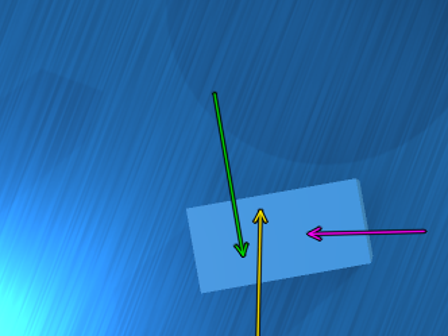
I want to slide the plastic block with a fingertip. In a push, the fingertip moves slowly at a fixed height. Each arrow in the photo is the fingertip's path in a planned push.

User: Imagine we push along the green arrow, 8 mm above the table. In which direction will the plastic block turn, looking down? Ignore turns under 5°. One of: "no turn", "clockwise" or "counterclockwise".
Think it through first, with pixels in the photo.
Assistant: The push goes from (214, 93) to (243, 255).
In the photo, it goes mostly down.
The center of mass is at (284, 233).
The push's line passes left of the center of mass.
Pushing down, left of the center of mass, turns it counterclockwise.
Answer: counterclockwise
